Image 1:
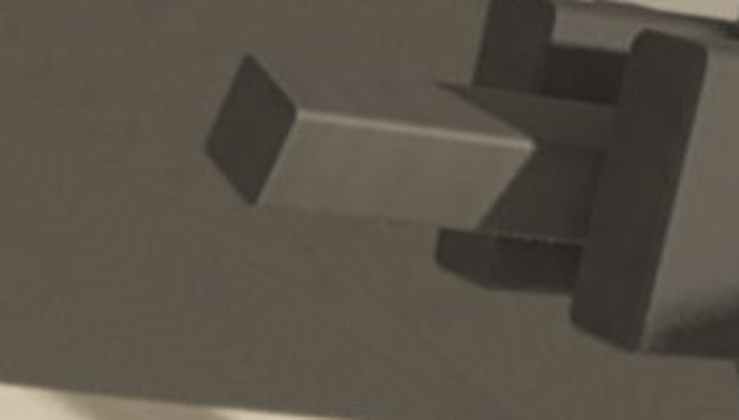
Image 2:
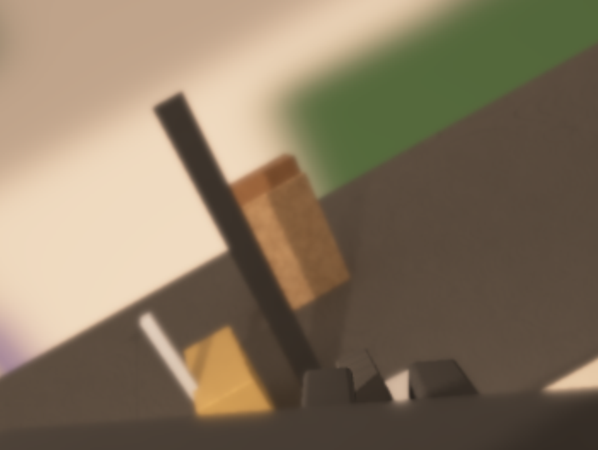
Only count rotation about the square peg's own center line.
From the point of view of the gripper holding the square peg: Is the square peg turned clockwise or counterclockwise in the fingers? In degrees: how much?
20° counterclockwise

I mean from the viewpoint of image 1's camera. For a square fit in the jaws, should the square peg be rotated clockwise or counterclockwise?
counterclockwise
